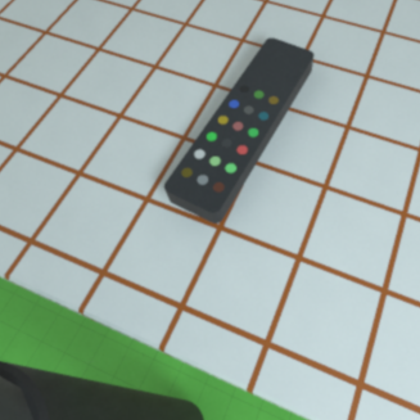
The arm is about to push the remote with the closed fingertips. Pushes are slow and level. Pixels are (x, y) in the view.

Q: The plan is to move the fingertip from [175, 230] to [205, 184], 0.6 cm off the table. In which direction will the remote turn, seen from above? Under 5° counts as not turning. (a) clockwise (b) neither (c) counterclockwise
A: b
